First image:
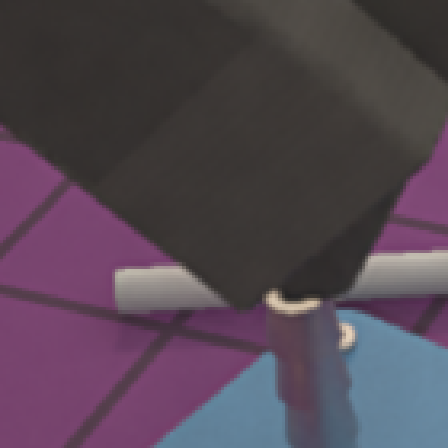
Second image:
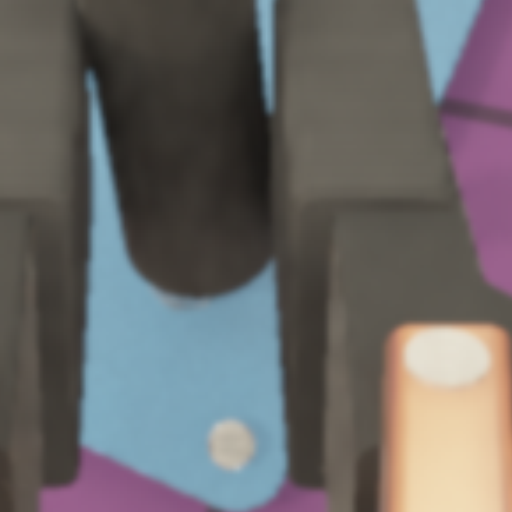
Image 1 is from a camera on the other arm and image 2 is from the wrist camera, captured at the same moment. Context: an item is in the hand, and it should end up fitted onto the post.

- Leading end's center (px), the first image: (289, 250)
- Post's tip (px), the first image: (296, 292)
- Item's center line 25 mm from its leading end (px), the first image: (399, 27)
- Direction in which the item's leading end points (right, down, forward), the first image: [-0.46, 0.68, 0.57]
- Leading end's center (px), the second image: (201, 233)
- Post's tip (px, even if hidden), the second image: (186, 248)
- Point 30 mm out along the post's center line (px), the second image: (186, 203)
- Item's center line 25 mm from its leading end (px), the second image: (172, 34)
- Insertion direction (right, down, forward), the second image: [0.04, 0.28, 0.96]
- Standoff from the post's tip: 5.6 mm
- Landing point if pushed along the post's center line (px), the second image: (201, 241)
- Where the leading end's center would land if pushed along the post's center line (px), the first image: (298, 301)

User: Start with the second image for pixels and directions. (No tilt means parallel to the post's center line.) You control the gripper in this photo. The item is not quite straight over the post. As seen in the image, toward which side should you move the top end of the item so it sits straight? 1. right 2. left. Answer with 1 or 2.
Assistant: 1

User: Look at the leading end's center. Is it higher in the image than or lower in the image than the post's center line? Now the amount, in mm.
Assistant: Higher, 0.6 mm

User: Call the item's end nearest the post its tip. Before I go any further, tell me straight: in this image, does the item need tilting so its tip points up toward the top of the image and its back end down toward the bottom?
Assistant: Yes

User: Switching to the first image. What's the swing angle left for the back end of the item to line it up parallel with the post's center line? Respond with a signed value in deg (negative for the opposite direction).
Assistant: 28

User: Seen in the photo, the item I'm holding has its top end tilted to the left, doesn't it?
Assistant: No
